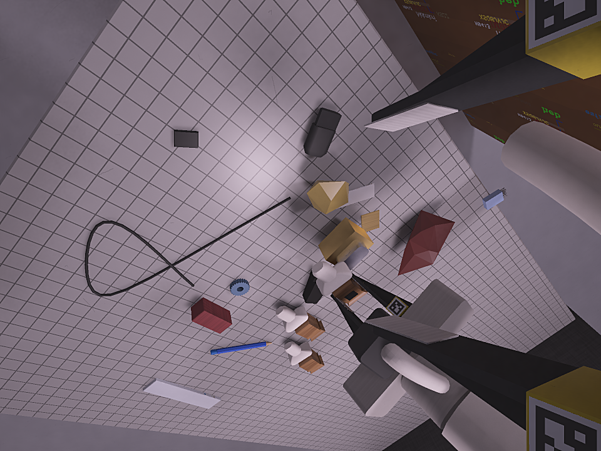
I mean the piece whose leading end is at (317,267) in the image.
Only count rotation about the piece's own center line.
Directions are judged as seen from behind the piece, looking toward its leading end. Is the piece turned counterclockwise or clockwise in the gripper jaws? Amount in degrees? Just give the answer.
14 degrees counterclockwise
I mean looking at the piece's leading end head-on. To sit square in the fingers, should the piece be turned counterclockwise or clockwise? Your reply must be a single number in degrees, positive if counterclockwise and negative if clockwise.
14
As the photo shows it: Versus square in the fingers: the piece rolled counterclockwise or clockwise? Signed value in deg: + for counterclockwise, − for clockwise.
-14
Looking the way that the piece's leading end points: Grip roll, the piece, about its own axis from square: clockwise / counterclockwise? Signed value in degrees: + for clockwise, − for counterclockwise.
-14
